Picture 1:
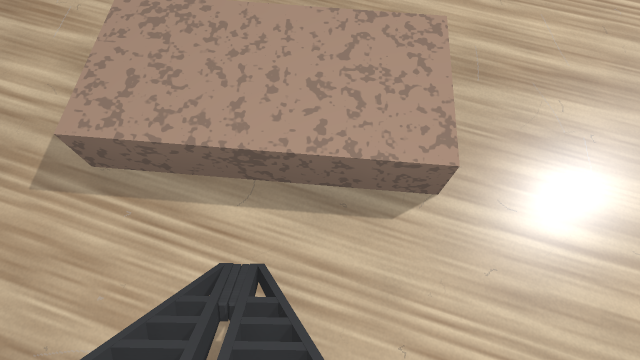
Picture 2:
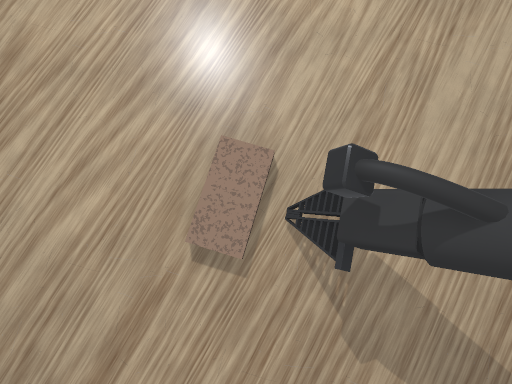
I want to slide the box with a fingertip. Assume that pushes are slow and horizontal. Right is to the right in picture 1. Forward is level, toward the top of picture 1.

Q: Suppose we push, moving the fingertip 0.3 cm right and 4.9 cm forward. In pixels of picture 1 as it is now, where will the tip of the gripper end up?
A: [265, 123]

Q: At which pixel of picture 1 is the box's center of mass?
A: [272, 90]

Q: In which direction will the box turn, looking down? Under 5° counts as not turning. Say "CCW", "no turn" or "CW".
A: no turn
